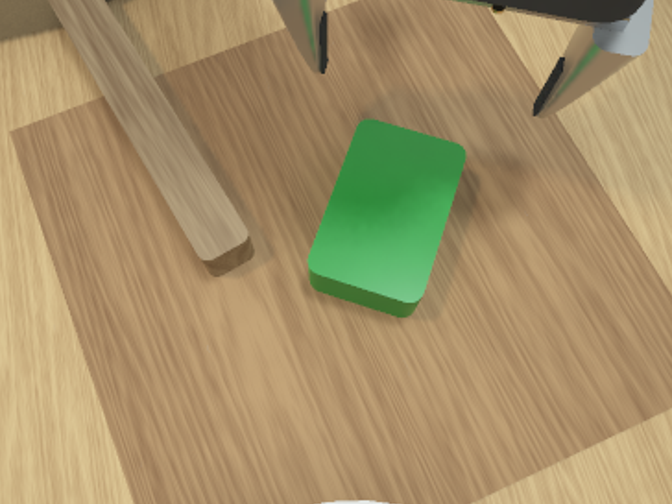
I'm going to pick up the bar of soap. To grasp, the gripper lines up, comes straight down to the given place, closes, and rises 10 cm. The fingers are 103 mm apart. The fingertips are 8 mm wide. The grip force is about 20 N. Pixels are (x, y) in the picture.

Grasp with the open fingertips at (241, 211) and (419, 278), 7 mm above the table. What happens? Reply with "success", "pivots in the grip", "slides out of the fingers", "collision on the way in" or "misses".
collision on the way in
